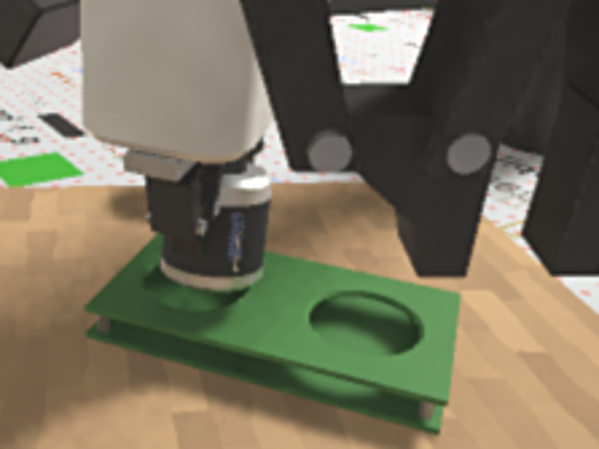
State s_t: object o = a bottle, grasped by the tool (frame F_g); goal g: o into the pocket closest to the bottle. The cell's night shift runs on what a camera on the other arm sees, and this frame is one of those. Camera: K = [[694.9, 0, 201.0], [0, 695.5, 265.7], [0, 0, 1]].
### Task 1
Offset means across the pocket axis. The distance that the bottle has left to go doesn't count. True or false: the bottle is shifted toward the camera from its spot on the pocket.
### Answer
True
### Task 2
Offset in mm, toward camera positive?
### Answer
10.6 mm
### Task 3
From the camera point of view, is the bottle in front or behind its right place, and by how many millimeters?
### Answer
In front, 10.6 mm
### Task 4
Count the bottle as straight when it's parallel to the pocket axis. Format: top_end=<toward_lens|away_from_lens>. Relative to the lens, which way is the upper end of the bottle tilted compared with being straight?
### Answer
top_end=away_from_lens
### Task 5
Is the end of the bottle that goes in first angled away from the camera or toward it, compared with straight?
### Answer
toward
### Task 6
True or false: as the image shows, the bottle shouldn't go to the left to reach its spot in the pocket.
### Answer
False
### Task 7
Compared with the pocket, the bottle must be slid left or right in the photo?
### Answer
Left
